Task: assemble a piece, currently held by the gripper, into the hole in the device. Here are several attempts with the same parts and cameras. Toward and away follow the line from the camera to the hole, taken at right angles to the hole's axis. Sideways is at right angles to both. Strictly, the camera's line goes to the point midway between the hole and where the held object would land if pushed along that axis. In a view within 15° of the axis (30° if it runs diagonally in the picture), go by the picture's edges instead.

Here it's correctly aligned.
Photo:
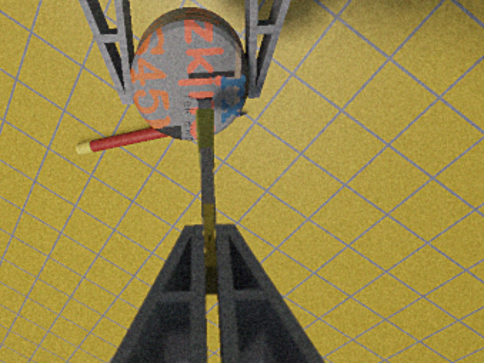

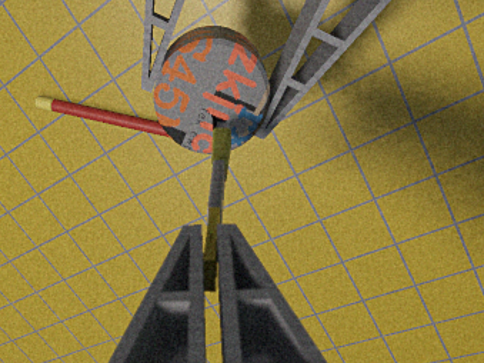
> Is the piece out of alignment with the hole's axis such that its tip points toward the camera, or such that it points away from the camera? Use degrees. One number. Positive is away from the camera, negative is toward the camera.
4
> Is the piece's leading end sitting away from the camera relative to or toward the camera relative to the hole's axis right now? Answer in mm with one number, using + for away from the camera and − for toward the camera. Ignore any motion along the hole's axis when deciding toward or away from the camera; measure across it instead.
1.0
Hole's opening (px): (217, 122)

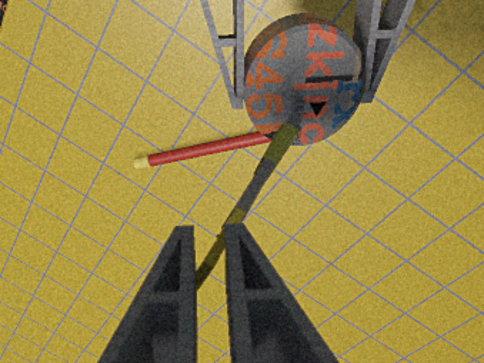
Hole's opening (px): (317, 107)

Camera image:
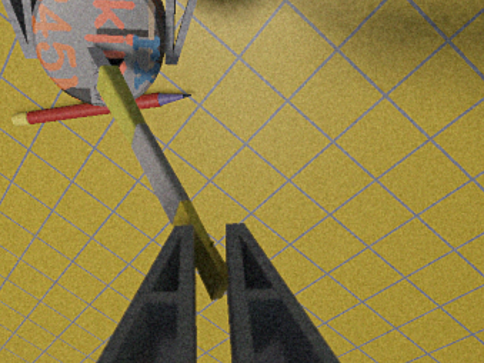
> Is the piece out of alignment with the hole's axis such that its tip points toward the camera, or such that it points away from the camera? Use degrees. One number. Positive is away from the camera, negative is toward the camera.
-1
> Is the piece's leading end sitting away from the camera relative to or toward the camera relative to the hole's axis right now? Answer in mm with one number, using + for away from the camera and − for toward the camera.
-0.9
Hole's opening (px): (115, 63)

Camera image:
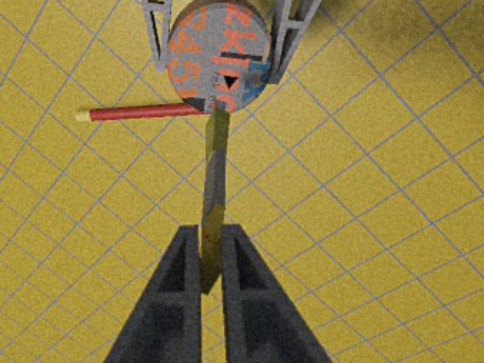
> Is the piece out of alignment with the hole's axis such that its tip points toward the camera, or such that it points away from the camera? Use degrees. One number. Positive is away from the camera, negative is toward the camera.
1
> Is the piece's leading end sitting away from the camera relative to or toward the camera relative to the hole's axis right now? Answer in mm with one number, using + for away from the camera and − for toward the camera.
-1.6
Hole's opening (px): (230, 80)

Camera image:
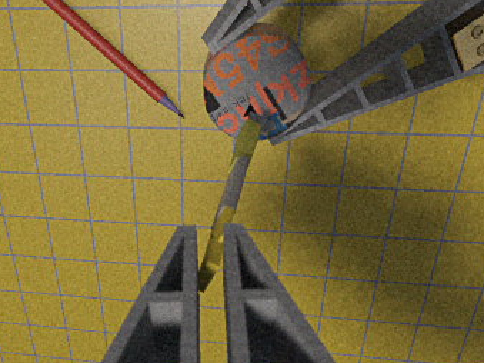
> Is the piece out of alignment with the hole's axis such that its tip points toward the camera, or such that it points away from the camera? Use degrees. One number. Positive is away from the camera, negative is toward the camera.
7
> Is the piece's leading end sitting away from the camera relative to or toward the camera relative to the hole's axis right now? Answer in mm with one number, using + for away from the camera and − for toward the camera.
-6.8
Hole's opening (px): (250, 111)

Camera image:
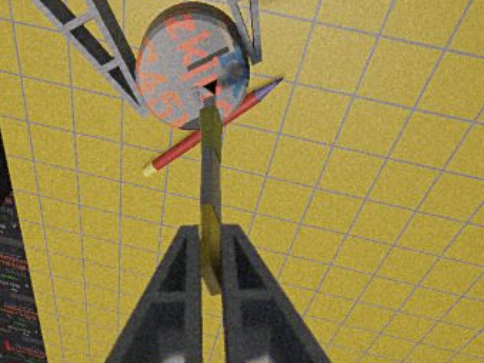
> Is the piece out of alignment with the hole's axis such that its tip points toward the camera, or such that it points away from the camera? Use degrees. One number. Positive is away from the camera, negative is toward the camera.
-1
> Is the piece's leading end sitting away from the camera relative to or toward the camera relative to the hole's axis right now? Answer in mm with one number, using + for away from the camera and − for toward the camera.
1.1
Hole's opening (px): (211, 86)
